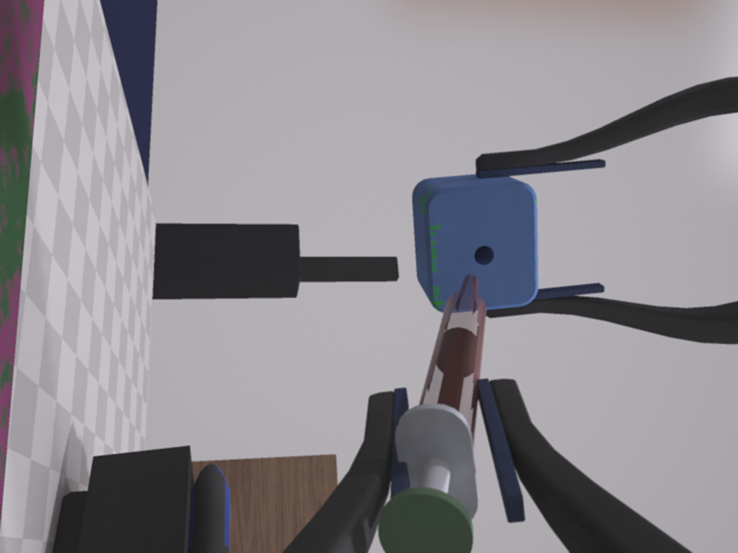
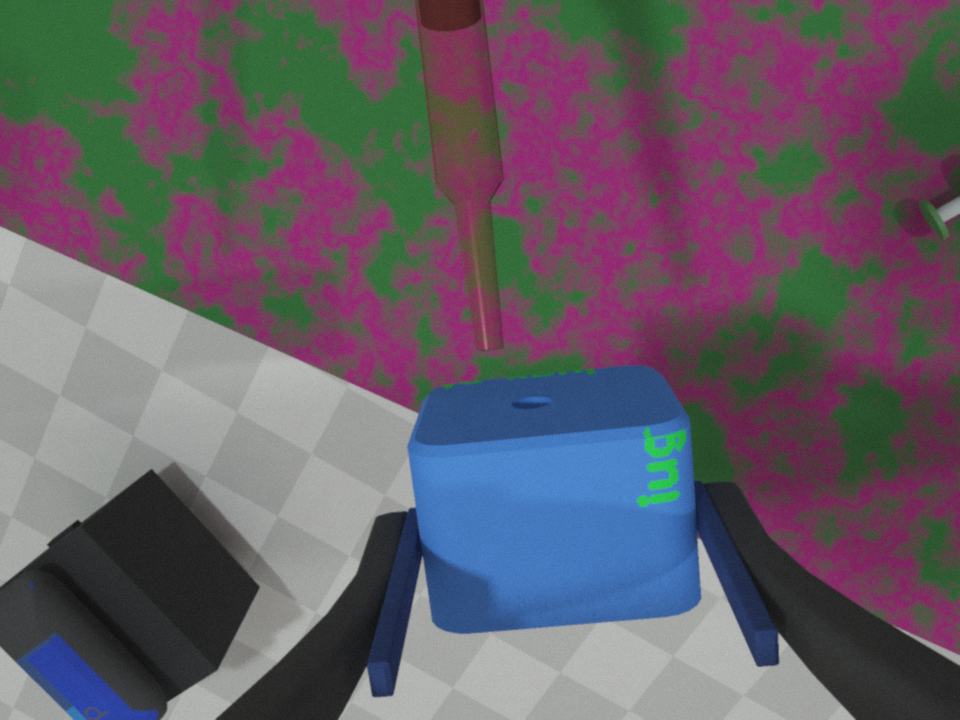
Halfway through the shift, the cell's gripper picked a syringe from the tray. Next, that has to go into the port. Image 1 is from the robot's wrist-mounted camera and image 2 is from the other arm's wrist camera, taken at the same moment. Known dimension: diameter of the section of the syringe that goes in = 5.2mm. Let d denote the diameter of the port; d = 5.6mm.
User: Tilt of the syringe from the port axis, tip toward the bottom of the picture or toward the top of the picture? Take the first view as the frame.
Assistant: up

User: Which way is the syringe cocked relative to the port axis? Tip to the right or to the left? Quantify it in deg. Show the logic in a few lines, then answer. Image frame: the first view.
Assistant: Tip at (470, 281)
50 mm back along its center line: (458, 350)
If it were straight, that would be at (524, 343)
The difference has a component of 63.4 px to the left
At about 4.8 px/mm, that's 63.4 / 4.8 = 13.2 mm
Its rear end leans asin(13.2 / 50) = 15° that way, so its tip points to the right
So: right, 15°

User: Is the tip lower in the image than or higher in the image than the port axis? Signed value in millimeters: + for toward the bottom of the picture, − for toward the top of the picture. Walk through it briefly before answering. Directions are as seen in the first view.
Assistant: Tip at (470, 281), port at (484, 255)
Gap along the axis ≈ 6.9 mm
Pushed straight in, it lands at (465, 275)
Its miss has a component of 19.6 px toward the bottom of the picture
Scale that way ≈ 3.45 px/mm
Offset = 19.6 / 3.45 = 5.7 mm
So: 5.7
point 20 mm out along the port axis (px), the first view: (502, 272)
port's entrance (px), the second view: (531, 402)
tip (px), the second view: (489, 349)
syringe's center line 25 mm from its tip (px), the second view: (469, 177)
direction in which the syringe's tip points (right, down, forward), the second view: [0.11, 0.99, -0.03]
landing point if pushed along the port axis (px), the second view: (494, 395)

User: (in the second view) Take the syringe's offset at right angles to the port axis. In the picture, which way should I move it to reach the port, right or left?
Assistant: right

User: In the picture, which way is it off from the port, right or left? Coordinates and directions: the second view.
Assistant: left

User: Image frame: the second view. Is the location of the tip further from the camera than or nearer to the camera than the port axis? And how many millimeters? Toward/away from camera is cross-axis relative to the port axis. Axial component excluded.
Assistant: further, 5.8 mm
